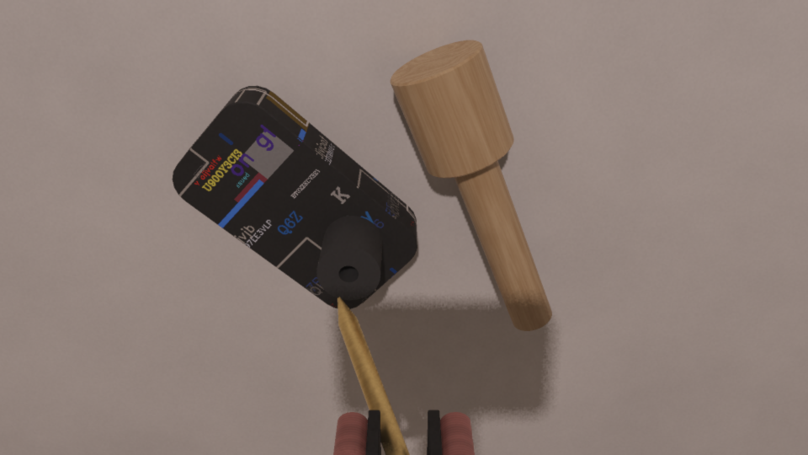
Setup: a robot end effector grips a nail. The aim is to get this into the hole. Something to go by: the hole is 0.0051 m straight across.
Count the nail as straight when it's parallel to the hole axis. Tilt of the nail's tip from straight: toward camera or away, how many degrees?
Toward, 20°

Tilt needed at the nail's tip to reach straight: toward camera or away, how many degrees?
Away, 20°

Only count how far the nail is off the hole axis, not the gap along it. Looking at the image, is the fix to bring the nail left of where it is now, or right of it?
The fix is to bring it right.

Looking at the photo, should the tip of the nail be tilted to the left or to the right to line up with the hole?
To the right.

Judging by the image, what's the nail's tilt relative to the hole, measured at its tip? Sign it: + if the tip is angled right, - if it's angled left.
-25°
